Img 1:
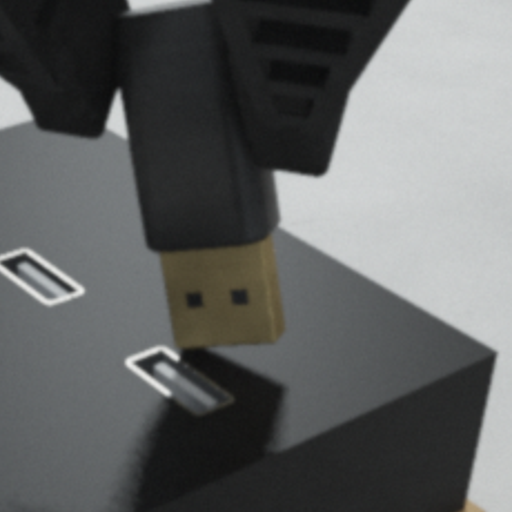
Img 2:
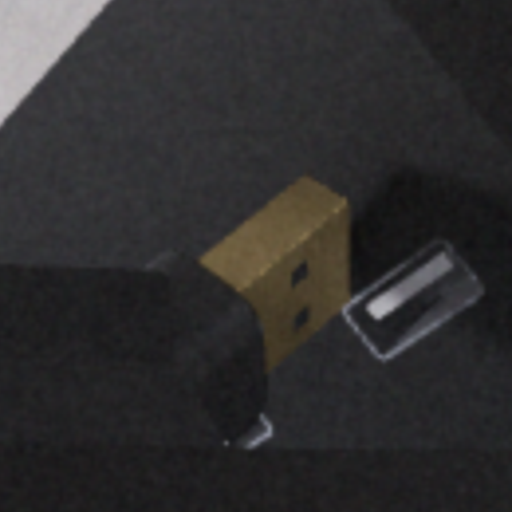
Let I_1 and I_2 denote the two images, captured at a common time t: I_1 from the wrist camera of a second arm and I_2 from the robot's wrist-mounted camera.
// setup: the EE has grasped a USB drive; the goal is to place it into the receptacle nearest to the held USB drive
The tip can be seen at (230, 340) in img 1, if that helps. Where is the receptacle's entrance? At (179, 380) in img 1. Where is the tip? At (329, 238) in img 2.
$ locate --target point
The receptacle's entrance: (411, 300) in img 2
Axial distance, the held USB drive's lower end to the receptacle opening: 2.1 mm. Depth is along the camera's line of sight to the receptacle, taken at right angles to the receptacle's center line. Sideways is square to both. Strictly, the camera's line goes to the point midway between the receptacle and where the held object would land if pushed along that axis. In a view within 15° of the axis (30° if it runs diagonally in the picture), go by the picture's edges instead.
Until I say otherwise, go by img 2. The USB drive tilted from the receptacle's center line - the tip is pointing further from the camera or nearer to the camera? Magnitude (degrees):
20 deg nearer
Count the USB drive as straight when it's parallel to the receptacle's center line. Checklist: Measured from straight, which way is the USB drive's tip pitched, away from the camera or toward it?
The tip is pitched 20° toward the camera.
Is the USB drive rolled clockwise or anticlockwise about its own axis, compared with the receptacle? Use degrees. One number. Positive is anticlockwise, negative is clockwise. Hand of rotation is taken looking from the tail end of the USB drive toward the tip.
33
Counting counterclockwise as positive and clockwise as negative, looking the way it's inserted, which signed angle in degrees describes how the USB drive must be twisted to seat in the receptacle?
-33°
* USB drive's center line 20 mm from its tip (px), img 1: (203, 167)
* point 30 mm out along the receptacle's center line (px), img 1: (194, 131)
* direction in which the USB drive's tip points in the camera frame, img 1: [0.19, 0.94, 0.30]
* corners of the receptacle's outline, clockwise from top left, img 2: (344, 310), (442, 240), (482, 290), (382, 357)
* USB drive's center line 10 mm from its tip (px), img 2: (239, 314)
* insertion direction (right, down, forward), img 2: [0.63, -0.40, 0.66]
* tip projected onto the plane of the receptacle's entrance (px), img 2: (343, 226)
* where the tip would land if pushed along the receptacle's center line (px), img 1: (229, 356)
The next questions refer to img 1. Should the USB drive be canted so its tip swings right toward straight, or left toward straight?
Left
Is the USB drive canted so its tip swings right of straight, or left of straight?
Right
